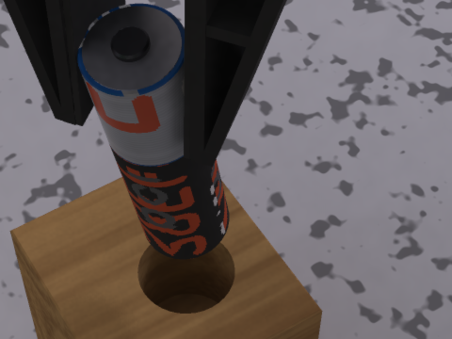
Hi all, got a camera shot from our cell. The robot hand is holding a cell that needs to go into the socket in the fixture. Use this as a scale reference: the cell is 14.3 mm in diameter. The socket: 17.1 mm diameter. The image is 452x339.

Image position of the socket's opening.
[186, 271]
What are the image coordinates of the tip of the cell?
[186, 220]
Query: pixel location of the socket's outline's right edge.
[234, 269]
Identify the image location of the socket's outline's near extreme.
[187, 313]
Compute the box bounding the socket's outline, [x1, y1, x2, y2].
[138, 231, 234, 313]
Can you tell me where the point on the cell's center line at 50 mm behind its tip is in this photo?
[131, 47]
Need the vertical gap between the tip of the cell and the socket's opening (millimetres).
17 mm
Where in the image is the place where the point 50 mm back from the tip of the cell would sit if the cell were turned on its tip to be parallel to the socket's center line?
[177, 2]
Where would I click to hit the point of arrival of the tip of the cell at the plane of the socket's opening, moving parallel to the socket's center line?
[188, 273]
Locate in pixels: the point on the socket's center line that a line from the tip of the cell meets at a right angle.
[184, 217]
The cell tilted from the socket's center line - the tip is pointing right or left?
Right
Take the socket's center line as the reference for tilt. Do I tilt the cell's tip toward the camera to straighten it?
Yes.
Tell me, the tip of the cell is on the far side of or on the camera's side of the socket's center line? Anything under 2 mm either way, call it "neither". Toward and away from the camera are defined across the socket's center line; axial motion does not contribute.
neither
